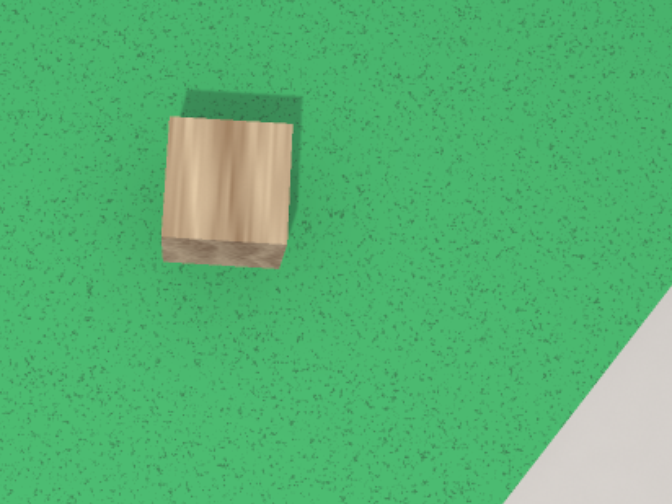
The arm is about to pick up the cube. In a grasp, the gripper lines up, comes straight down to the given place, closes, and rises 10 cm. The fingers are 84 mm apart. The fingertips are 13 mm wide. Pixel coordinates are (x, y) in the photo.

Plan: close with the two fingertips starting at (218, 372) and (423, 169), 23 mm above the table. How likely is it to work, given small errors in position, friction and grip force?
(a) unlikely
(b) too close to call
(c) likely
a
